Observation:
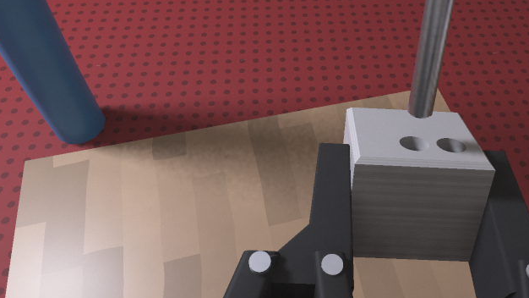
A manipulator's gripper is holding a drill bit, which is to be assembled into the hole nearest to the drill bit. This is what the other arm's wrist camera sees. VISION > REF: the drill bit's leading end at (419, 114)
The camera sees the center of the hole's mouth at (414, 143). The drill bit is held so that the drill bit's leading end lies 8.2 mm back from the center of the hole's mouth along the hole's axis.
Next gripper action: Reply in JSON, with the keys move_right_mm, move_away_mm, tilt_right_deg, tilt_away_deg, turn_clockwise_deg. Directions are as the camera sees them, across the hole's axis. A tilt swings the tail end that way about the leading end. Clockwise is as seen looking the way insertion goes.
{"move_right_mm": 0.0, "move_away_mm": 0.0, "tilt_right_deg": 0, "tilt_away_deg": 0, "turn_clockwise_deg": 0}
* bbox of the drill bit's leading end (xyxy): [409, 109, 429, 118]
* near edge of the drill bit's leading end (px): (418, 118)
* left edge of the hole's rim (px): (399, 140)
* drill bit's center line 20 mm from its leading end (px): (434, 32)
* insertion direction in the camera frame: [-0.05, 0.88, 0.46]
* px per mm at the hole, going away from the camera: 1.9
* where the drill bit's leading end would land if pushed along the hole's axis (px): (414, 143)
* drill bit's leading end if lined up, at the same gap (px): (419, 114)
